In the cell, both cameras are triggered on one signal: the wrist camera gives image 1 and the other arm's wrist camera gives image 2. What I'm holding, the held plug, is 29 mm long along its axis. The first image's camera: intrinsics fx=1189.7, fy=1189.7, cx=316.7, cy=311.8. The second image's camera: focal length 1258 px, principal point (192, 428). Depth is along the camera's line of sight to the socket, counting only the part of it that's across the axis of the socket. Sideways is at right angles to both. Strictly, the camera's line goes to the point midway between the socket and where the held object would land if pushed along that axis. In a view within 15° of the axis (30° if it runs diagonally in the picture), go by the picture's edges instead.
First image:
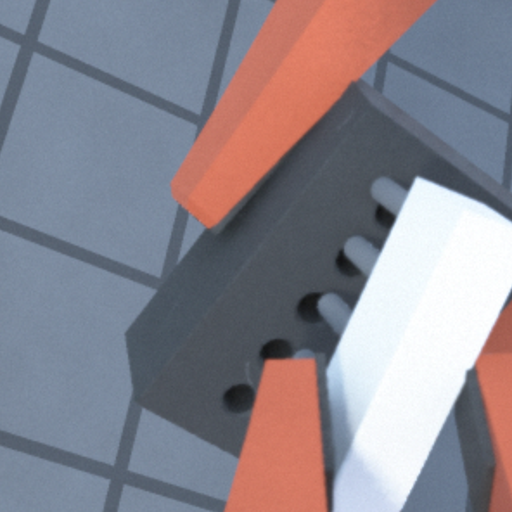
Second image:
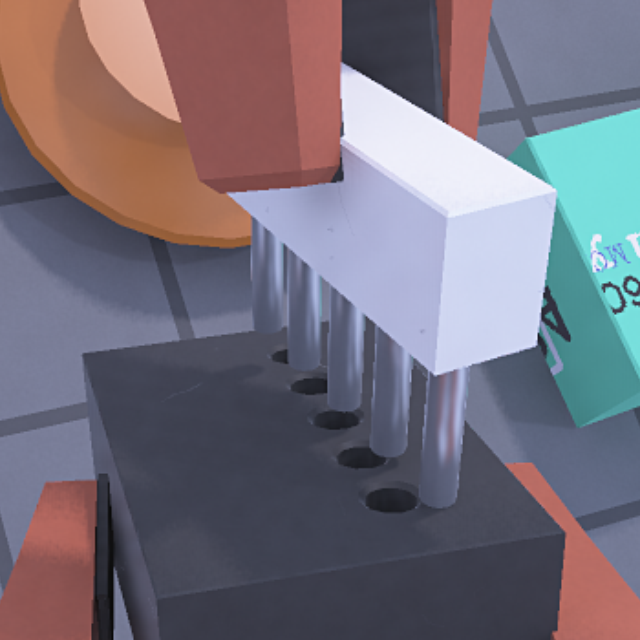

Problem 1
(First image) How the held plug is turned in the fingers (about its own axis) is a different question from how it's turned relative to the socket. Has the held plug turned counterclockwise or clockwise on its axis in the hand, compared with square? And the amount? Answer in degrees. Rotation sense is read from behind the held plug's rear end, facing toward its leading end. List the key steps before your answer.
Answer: Across its leading end, its midline runs from (274, 425) to (388, 178)
Square in the fingers, that would run from (330, 428) to (328, 170)
So it's rolled about 26° clockwise
So: 26° clockwise
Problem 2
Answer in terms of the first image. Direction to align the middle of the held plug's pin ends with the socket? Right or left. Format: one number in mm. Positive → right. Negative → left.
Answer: -1.9
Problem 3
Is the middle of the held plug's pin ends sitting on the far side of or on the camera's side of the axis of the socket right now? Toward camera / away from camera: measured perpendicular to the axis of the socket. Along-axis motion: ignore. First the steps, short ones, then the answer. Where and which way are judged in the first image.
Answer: The first image: leading end at (329, 304), socket at (315, 309)
The second image: leading end at (344, 402), socket at (335, 416)
Let g be the gap along the axis, d the offset away from the first image's camera, and s the offset to the right in the first image
s ≈ 1.9 mm
In the first image it looks 0.2 mm out along the axis: 0.5 g + 0.86 d - 0.01 s = 0.2
In the second image it looks 1.3 mm out along the axis: 0.89 g + 0.09 d - 0.44 s = 1.3
Solving: g = 2.5 mm, d = -1.2 mm
So: Camera's side
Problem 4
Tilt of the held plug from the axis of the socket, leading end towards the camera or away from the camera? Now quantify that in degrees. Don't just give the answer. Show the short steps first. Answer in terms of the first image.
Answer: Leading end at (329, 304)
20 mm back along its center line: (385, 368)
If it were straight, that would be at (368, 386)
The difference has a component of 8.8 px towards the camera
At about 7.42 px/mm, that's 8.8 / 7.42 = 1.2 mm
Its rear end leans asin(1.2 / 20) = 3° that way, so its leading end points away from the camera
So: 3° away
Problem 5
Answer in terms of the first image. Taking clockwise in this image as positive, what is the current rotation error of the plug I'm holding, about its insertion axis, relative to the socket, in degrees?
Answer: -12°
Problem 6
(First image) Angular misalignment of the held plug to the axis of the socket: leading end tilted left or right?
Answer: Left
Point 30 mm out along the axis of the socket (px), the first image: (373, 438)
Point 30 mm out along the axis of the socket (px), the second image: (333, 103)
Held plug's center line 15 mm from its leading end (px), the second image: (348, 259)
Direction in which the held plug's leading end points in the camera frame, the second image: [0.04, 0.82, 0.57]
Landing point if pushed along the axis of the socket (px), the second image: (344, 426)
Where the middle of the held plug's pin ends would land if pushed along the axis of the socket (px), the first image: (325, 295)
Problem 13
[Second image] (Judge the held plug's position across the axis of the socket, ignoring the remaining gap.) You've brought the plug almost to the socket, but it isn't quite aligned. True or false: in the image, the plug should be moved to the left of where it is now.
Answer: True
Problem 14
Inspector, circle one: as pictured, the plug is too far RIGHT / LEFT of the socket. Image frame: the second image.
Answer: Right
